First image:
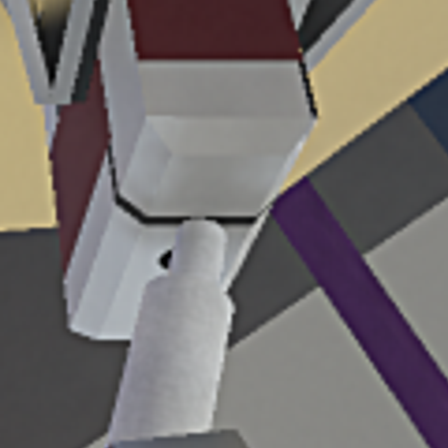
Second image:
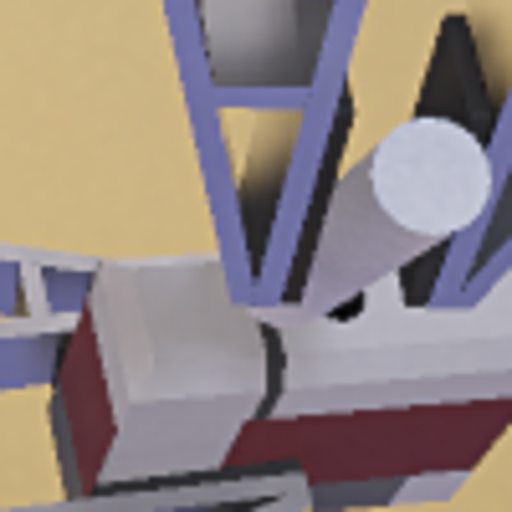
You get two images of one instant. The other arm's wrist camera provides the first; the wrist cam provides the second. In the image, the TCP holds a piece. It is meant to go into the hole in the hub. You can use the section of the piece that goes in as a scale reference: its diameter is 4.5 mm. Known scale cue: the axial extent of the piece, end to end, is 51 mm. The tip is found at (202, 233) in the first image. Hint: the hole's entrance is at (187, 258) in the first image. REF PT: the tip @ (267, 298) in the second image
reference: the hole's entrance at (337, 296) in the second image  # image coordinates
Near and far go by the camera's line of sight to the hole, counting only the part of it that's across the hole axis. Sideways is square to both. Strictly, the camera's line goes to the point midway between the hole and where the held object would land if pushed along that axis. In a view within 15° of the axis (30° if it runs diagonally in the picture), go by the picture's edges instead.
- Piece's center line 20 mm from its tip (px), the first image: (162, 414)
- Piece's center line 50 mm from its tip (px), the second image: (425, 180)
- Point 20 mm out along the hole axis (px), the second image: (406, 176)
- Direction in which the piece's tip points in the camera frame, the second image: [-0.01, 0.17, 0.99]
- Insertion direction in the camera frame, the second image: [-0.08, 0.51, 0.86]
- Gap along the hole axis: 1 mm
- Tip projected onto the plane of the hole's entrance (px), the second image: (264, 306)
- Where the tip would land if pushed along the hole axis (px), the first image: (200, 221)
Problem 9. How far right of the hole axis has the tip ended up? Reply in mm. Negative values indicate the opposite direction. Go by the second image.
-5
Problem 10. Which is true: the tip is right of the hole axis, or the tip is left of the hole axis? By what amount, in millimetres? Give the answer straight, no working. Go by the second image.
Left, 5 mm
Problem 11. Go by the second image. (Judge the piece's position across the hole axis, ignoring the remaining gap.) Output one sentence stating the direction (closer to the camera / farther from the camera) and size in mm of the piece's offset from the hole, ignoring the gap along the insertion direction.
The piece is 5 mm closer to the camera.
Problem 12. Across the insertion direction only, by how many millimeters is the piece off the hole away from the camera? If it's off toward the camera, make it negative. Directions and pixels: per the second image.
-5 mm
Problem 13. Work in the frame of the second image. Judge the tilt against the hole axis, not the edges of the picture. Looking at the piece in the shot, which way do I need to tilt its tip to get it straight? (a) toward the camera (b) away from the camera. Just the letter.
a
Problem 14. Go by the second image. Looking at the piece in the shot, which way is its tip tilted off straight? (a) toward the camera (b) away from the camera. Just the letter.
b
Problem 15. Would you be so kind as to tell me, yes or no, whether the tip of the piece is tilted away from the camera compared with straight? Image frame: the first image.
Yes
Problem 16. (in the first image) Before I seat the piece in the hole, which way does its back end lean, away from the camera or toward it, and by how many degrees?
Toward the camera, by 13 degrees.
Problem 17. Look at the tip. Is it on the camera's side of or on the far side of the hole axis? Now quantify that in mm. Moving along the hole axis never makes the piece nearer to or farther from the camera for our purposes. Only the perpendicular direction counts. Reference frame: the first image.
Camera's side, 7 mm
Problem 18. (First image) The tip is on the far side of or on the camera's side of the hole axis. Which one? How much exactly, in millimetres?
Camera's side, 7 mm
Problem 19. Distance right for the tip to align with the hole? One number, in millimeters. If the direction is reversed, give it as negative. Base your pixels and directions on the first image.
-2
